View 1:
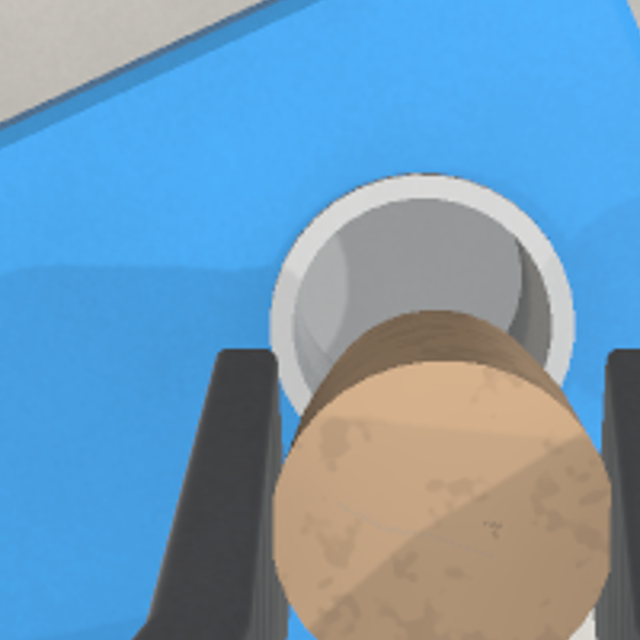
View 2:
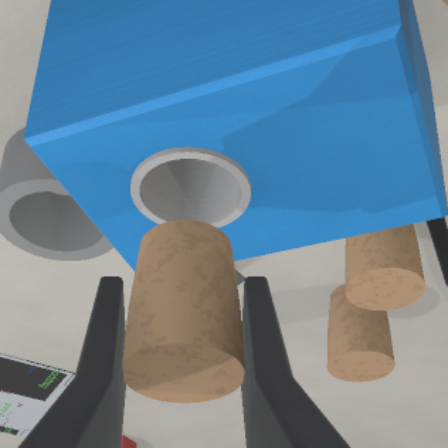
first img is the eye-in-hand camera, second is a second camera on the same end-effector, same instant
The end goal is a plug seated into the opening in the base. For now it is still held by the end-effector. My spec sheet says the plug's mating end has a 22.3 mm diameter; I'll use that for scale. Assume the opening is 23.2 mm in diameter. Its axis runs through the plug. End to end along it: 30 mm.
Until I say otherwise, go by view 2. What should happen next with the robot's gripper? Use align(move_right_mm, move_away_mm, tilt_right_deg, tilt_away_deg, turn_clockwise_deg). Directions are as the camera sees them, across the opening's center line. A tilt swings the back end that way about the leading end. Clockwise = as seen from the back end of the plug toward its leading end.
align(0.3, 4.8, -2, 1, 0)
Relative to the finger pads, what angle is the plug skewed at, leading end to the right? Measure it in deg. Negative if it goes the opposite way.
1
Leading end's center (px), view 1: [435, 426]
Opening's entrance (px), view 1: [422, 328]
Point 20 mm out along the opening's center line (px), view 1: [434, 371]
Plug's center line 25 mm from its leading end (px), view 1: [442, 510]
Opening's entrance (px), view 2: [190, 194]
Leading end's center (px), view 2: [185, 249]
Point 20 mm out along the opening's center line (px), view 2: [186, 267]
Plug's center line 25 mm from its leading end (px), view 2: [183, 352]
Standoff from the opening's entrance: 19 mm
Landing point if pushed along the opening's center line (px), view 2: [190, 179]
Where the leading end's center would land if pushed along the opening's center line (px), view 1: [424, 381]
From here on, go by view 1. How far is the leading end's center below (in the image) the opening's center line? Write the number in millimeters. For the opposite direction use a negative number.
5
